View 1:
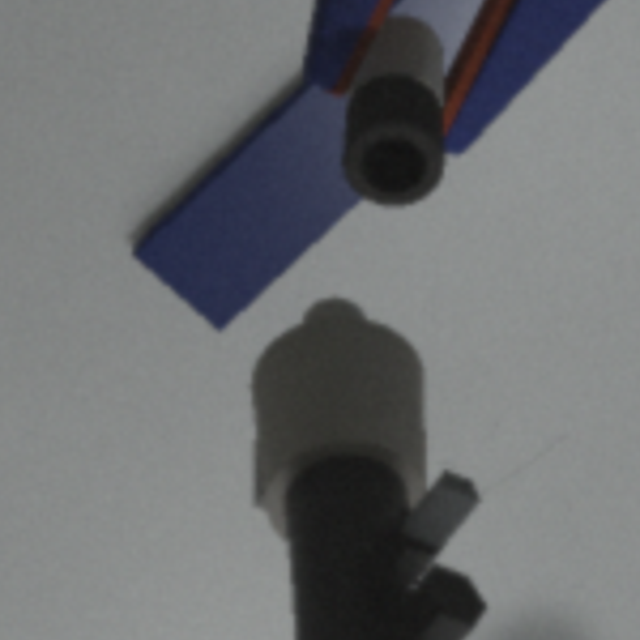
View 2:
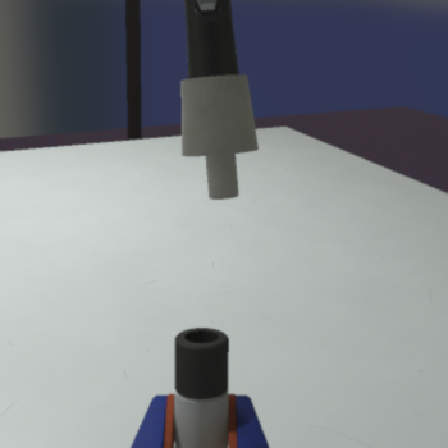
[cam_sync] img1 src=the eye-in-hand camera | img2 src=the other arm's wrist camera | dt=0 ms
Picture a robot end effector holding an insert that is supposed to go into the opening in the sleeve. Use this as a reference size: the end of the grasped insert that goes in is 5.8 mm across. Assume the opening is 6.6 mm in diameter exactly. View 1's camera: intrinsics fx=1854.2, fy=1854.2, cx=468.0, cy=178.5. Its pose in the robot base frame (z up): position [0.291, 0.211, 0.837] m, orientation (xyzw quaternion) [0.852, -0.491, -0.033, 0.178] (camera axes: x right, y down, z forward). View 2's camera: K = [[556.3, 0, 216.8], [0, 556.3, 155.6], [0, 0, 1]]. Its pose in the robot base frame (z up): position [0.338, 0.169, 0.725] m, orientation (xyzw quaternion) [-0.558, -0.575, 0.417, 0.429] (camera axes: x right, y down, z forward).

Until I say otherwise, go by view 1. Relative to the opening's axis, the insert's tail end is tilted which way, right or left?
Right

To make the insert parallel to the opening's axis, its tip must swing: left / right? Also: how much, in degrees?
Right, 5°

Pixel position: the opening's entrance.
(393, 165)

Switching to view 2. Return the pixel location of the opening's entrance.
(201, 336)

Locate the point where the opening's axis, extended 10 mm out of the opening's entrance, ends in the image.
(201, 284)

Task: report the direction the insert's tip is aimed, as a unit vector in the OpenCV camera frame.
[0.08, 0.99, 0.08]

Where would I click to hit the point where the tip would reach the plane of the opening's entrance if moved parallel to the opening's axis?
(223, 332)

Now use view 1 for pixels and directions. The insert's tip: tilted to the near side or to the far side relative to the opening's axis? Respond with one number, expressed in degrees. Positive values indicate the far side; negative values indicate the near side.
-1

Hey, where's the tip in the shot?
(333, 322)

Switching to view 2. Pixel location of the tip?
(224, 197)

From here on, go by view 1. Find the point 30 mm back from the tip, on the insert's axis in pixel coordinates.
(350, 568)

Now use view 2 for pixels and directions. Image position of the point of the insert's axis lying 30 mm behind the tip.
(210, 39)

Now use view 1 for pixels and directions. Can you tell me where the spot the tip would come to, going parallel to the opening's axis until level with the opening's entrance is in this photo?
(346, 165)
